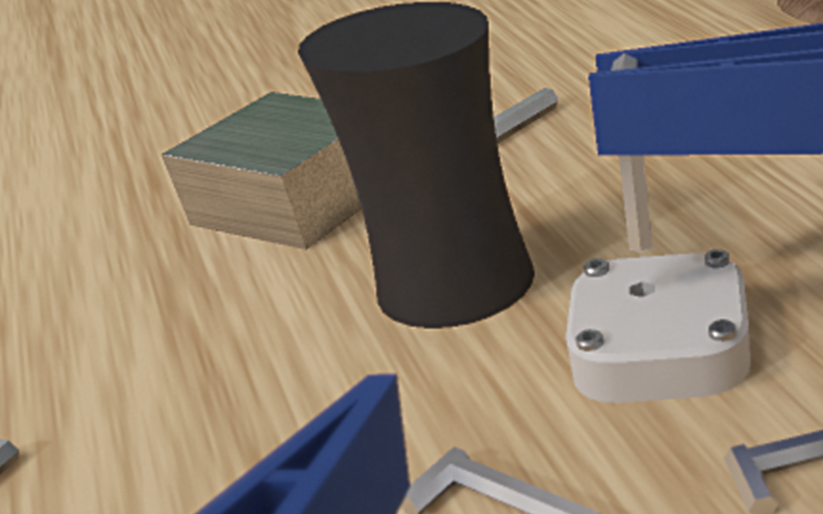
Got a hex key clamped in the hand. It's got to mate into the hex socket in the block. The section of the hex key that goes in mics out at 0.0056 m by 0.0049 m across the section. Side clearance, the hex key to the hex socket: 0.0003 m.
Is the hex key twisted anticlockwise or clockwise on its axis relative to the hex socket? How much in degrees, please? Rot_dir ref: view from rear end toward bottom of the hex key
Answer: Hard to tell from this view: somewhere between 8.0° clockwise and 24.0° anticlockwise. I'd look again from closer, or from another side.
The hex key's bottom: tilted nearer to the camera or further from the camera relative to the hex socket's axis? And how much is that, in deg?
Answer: 10.1° nearer
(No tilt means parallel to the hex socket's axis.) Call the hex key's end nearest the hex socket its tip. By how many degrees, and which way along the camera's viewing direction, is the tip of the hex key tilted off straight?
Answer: 10.1° toward the camera
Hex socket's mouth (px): (641, 289)
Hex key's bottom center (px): (641, 247)
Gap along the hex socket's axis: 10.5 mm
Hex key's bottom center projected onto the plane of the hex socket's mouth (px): (646, 289)
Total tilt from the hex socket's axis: 10.1°
